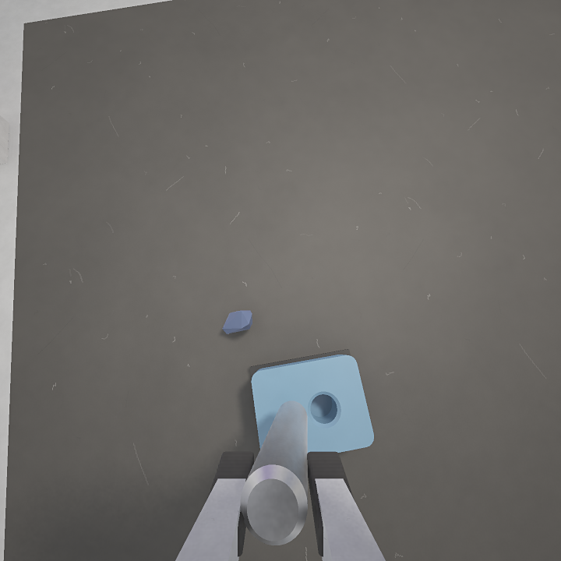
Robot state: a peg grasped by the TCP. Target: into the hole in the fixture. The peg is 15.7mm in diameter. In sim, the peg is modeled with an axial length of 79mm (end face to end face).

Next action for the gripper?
Swing the peg's rear end 6° to the right, pivoting on its tip. Move the peg 20 mm to the right and 1 mm toward the bottom of the picture. Then slide it straight in.
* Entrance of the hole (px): (324, 409)
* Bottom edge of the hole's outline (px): (324, 424)
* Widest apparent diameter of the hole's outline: 30 px
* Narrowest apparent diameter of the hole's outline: 27 px
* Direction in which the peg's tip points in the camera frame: [0.10, 0.25, 0.96]
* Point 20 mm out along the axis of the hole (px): (330, 418)
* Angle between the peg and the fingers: 16°

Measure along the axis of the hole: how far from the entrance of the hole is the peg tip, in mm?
Unclear when looking along the axis: roughly 7 to 26 mm. A look from the side would help.
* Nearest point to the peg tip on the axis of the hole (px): (330, 418)
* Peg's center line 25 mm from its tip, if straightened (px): (294, 431)
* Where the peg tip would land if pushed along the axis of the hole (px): (290, 407)
